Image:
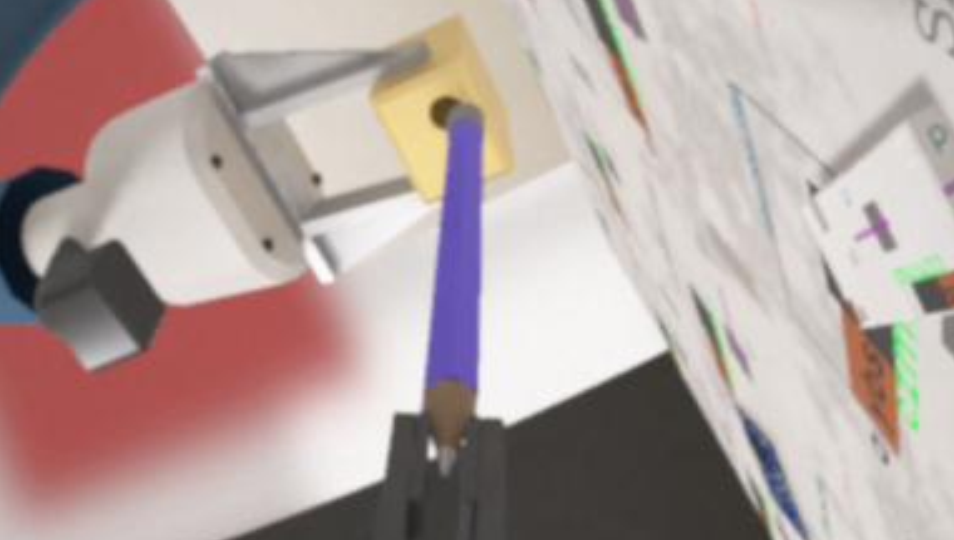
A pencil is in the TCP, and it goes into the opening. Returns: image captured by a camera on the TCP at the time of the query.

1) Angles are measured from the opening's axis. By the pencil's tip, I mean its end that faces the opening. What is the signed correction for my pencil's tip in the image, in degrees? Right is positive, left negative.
-2°
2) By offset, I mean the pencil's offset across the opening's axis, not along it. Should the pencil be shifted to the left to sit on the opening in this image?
Yes
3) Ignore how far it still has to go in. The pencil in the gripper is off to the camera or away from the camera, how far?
To the camera, 2 mm.
